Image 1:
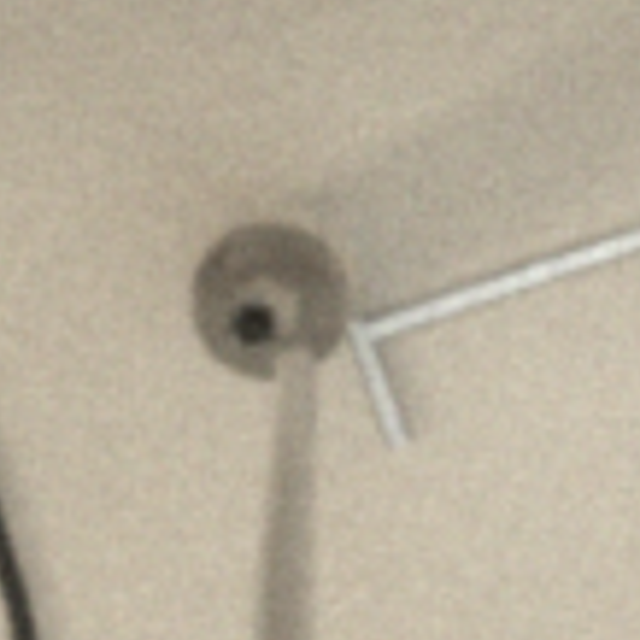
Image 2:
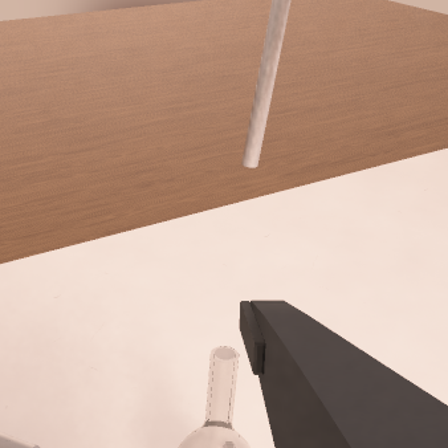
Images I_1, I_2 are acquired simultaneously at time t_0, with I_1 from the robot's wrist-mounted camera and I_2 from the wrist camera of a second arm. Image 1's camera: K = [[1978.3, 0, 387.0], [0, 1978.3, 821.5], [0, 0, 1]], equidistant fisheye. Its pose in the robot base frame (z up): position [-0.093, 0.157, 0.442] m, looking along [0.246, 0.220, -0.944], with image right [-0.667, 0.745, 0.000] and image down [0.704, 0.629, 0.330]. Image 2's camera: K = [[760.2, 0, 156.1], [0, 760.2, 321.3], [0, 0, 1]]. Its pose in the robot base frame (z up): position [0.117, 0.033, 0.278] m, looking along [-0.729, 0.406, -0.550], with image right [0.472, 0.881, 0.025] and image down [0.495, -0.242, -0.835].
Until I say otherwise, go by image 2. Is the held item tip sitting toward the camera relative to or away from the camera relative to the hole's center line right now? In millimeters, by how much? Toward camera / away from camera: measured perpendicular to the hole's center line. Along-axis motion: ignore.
away, 9.7 mm
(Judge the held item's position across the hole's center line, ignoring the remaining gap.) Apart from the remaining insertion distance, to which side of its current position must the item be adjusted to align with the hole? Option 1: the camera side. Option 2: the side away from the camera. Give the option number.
1
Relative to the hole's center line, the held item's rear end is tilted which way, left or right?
right
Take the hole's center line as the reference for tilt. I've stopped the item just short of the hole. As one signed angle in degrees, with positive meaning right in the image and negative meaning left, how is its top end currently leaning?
5°
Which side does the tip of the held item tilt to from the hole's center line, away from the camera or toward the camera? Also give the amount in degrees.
toward, 1°
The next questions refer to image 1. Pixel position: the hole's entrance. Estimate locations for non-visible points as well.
[252, 324]
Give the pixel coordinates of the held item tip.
[296, 367]
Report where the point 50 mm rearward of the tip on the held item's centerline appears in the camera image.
[292, 460]
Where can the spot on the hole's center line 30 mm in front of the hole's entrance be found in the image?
[239, 341]
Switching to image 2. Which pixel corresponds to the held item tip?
[249, 164]
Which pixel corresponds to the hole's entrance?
[224, 353]
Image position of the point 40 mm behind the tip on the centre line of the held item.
[275, 30]
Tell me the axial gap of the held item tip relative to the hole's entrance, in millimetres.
65.8 mm
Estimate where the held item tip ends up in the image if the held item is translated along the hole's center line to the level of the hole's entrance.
[232, 338]
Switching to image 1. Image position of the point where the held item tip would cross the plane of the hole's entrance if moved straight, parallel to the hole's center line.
[315, 324]
